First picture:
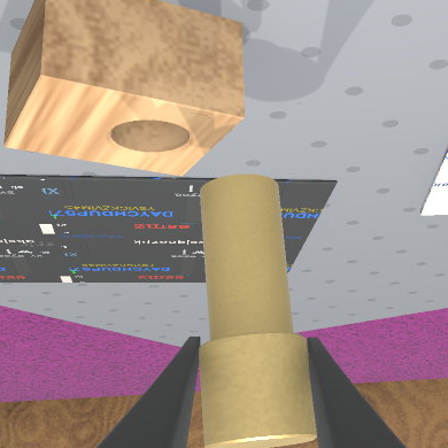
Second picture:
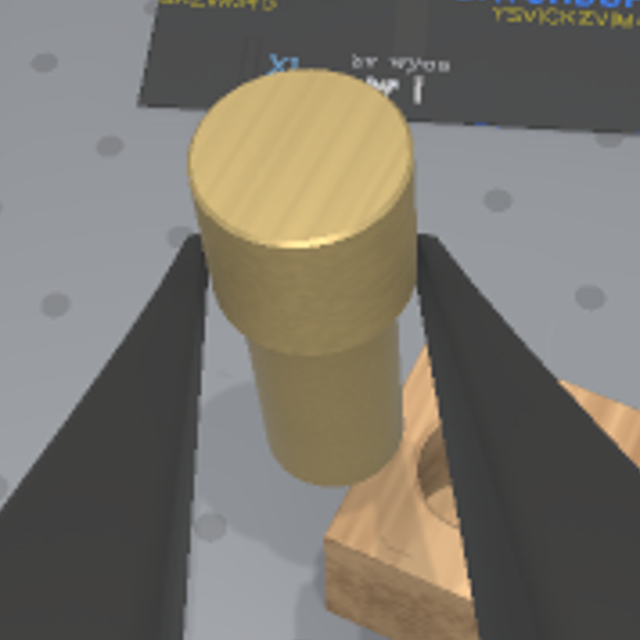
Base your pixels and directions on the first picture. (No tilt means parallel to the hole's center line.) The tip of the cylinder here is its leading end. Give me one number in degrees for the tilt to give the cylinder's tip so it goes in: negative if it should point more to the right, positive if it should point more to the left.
-3°
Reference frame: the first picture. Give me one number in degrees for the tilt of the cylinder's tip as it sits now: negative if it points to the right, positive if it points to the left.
+3°
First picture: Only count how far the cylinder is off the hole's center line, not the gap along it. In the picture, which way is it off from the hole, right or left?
right
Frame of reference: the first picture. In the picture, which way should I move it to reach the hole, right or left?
left
